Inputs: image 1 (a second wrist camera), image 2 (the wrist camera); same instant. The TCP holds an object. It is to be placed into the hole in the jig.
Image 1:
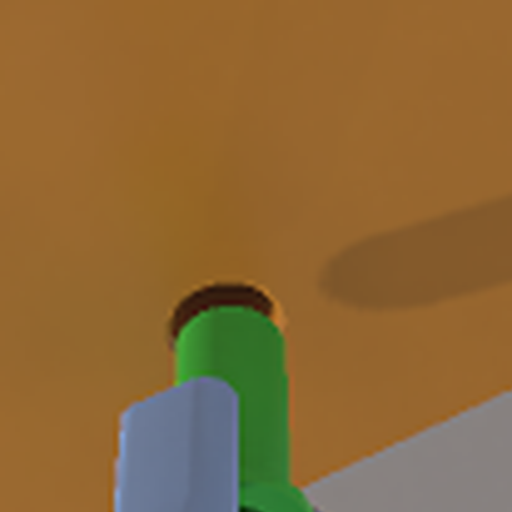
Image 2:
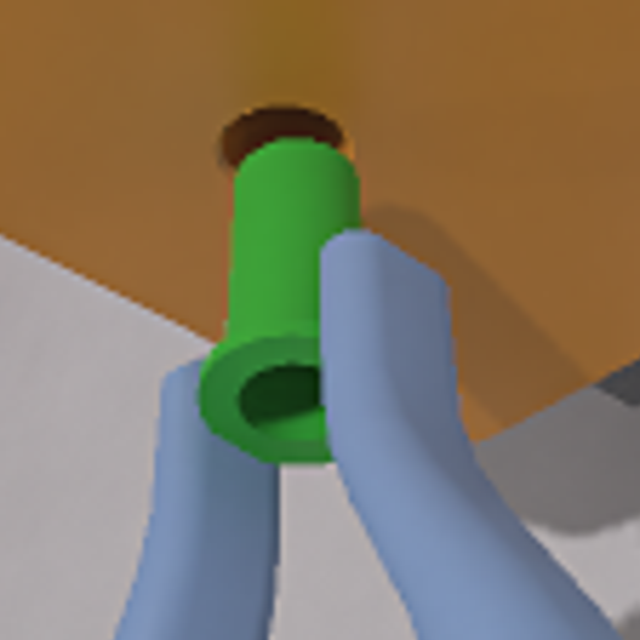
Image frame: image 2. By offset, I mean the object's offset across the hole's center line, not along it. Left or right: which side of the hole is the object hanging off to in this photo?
right
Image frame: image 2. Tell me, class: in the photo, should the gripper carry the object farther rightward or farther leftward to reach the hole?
It should carry it farther leftward.
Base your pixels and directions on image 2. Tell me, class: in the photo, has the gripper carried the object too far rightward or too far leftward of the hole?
It has carried it too far rightward.
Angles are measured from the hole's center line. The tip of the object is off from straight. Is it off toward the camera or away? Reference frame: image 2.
away
